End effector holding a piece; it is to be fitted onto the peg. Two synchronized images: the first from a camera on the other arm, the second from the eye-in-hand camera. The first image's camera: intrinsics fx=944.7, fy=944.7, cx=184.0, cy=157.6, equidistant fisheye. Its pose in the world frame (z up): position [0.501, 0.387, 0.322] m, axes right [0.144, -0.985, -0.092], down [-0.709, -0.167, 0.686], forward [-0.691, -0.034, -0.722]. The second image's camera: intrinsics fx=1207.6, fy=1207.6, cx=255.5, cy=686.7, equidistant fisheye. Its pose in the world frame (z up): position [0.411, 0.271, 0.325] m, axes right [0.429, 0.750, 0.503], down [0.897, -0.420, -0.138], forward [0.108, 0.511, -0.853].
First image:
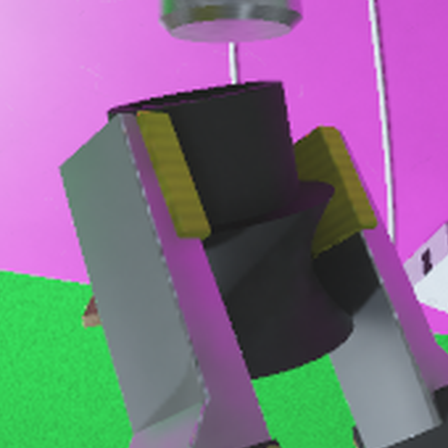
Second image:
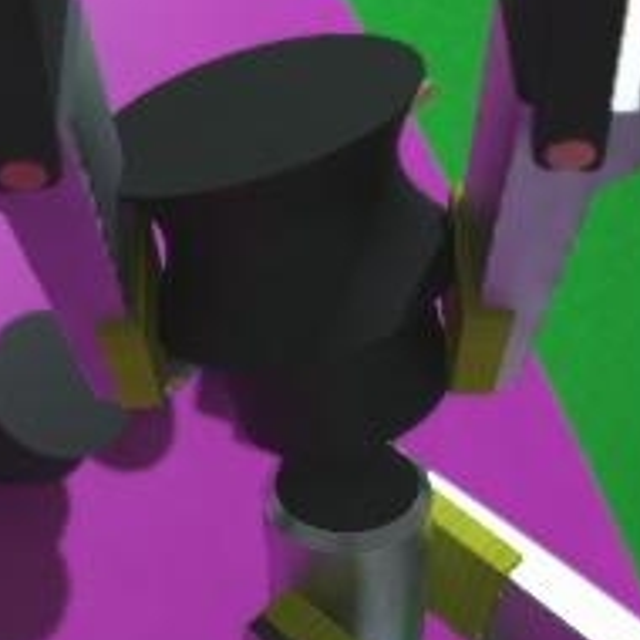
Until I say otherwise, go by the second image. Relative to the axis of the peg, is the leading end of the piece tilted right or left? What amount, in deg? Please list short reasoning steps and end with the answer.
Leading end at (344, 388)
30 mm back along its center line: (284, 206)
If it were straight, that would be at (341, 202)
The difference has a component of 57.0 px left
At about 8.03 px/mm, that's 57.0 / 8.03 = 7.1 mm
Its tail end leans asin(7.1 / 30) = 14° that way, so its leading end points right
So: Right, 14°
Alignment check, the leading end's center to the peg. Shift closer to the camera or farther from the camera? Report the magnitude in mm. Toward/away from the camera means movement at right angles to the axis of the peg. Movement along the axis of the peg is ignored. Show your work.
The second image: leading end at (344, 388), peg at (347, 481)
The first image: leading end at (194, 94), peg at (230, 32)
Let g be the gap along the axis, d the offset away from the second image's camera, and s the offset to the right in the second image
s ≈ -0.3 mm
In the second image it looks 13.1 mm out along the axis: 0.74 g + 0.67 d = 13.1
In the first image it looks 10.6 mm out along the axis: 0.98 g + 0.13 d - 0.15 s = 10.6
Solving: g = 9.6 mm, d = 9.0 mm
So: Closer, 9.0 mm
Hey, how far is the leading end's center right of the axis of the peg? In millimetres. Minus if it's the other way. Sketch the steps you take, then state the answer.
Leading end at (344, 388), peg at (347, 481)
Gap along the axis ≈ 9.6 mm
Pushed straight on, it lands at (344, 440)
Its miss has a component of 2.2 px left
Scale that way ≈ 7.01 px/mm
Offset = 2.2 / 7.01 = 0.3 mm
So: -0.3
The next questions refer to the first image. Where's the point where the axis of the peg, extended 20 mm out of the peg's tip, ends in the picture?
(234, 151)
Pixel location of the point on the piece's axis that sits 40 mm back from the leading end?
(231, 315)
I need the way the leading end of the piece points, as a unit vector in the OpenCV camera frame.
[-0.17, -0.98, -0.13]
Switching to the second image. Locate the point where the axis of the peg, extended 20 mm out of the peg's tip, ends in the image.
(346, 368)
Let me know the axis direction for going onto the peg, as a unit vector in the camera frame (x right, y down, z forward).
[0.06, 0.61, 0.79]
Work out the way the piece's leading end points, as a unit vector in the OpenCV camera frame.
[0.29, 0.62, 0.73]
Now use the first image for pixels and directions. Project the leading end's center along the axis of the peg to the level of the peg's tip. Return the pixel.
(192, 39)
